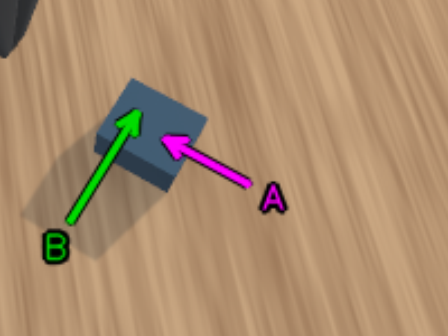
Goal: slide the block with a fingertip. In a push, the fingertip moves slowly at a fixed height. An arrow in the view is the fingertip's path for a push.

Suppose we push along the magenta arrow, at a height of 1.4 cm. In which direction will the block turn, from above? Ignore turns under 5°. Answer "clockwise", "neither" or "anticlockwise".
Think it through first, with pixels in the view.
The push goes from (247, 183) to (166, 139).
In the view, it goes mostly left.
The center of mass is at (149, 135). Projected to the push's height, it's at (150, 130).
The push's line passes through the center of mass.
Pushing left, through the center of mass, slides it with almost no turn.
Answer: neither
